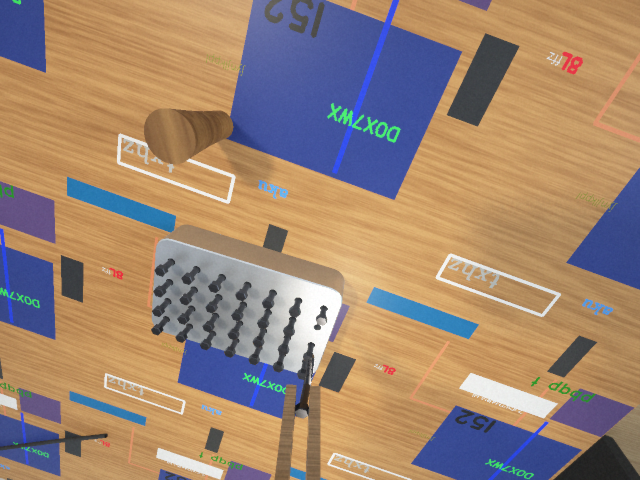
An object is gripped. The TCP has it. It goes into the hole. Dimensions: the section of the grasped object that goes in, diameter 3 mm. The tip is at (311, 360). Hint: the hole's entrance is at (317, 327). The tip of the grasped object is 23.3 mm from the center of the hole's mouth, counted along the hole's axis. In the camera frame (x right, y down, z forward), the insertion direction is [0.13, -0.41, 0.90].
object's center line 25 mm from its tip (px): (302, 410)
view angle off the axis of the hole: 40°
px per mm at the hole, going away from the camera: 1.6
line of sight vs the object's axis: 42°
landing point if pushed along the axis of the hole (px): (319, 324)
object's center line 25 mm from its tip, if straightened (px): (301, 412)
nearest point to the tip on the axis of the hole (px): (309, 363)
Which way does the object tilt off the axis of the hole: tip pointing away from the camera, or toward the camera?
away
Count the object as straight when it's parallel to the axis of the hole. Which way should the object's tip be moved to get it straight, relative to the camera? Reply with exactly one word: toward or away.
toward
